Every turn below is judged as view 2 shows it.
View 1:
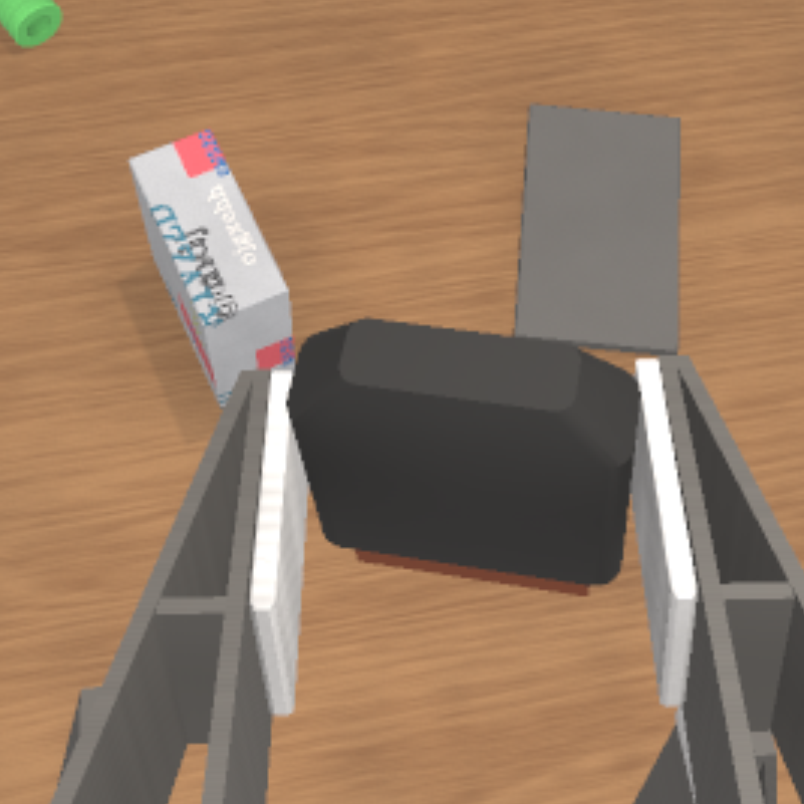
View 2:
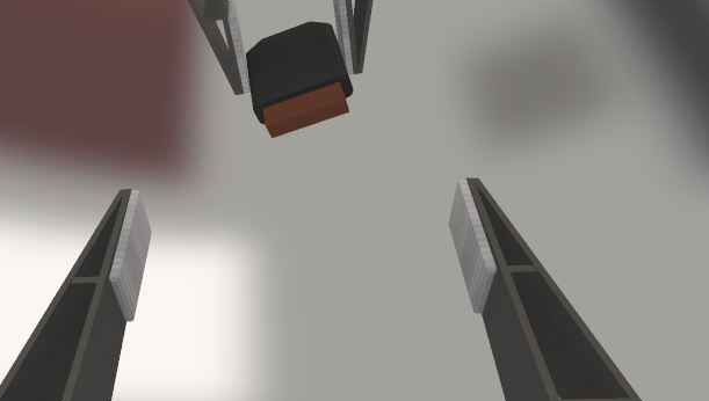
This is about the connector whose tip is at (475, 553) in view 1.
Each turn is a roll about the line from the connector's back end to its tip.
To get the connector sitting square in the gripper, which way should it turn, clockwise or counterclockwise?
clockwise
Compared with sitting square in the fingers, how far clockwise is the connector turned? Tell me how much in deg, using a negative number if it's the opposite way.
-11
